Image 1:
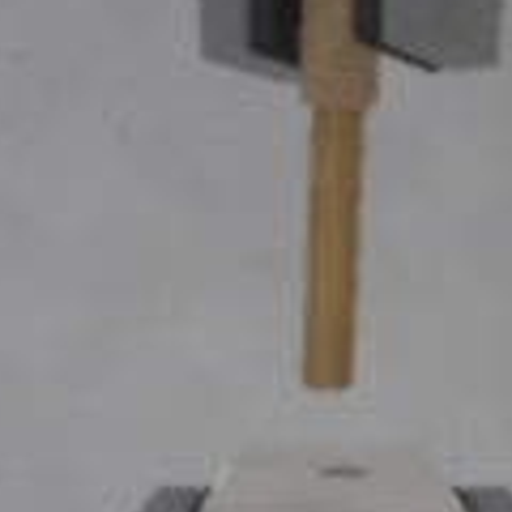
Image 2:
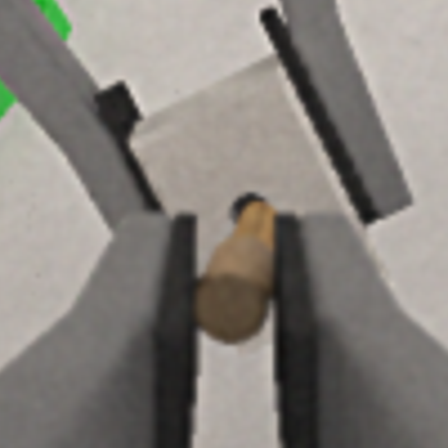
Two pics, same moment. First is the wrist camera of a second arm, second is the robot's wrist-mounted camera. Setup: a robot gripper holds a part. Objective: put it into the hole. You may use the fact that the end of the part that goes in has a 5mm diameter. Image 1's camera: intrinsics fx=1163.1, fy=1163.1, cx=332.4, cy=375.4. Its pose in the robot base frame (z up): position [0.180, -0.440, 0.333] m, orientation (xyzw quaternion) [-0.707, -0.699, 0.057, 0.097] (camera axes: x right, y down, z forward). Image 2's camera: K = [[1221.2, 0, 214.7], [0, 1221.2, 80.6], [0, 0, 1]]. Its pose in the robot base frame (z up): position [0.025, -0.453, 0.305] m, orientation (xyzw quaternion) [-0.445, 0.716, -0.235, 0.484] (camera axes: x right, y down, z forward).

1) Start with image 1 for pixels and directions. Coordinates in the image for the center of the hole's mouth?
(343, 471)

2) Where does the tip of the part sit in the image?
(326, 386)

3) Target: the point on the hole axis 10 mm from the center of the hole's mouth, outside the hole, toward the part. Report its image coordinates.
(343, 369)

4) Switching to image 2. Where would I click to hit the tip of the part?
(260, 220)

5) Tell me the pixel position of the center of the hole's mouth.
(250, 212)

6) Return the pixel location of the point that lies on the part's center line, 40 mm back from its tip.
(231, 302)

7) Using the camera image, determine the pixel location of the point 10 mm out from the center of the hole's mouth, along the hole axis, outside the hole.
(251, 233)

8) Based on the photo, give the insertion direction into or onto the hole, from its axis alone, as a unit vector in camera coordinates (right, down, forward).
[0.02, -0.16, 0.99]

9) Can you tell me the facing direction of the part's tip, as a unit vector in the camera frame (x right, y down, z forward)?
[0.10, -0.08, 0.99]

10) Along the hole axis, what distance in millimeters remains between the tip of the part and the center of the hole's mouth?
8.4 mm

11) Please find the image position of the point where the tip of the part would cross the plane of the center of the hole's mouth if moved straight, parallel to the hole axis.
(259, 203)

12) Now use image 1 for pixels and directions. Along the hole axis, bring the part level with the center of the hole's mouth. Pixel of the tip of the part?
(327, 472)

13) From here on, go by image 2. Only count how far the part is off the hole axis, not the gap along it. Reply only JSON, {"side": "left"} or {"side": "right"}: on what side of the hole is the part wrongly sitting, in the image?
{"side": "right"}

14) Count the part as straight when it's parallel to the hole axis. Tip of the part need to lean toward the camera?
Yes

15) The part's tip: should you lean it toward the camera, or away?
toward

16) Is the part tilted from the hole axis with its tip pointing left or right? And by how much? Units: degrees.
Right, 5°

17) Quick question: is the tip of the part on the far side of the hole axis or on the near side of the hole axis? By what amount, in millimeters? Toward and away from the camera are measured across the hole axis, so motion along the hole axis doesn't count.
Near side, 1.1 mm

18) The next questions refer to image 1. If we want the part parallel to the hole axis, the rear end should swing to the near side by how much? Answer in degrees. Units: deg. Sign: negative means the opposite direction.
-6
